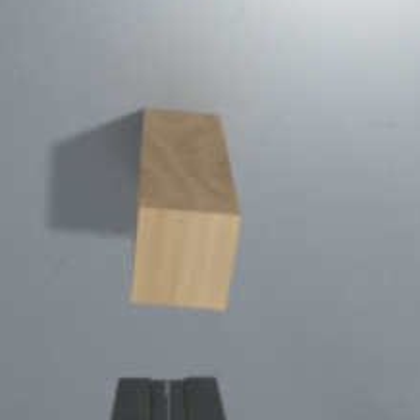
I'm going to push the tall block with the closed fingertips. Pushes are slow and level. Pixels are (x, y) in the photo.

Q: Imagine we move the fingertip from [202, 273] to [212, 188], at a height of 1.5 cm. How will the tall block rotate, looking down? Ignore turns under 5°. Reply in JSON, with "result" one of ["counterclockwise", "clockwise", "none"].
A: {"result": "counterclockwise"}
